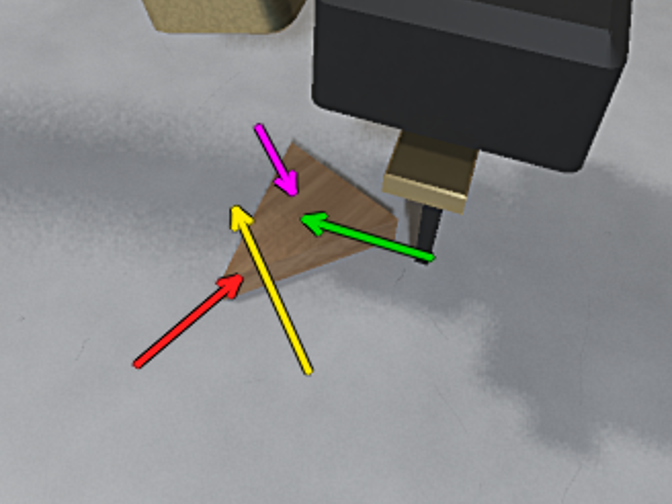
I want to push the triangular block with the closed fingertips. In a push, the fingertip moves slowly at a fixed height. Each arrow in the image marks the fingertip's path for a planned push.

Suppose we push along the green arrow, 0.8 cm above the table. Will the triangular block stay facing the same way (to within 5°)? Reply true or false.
false
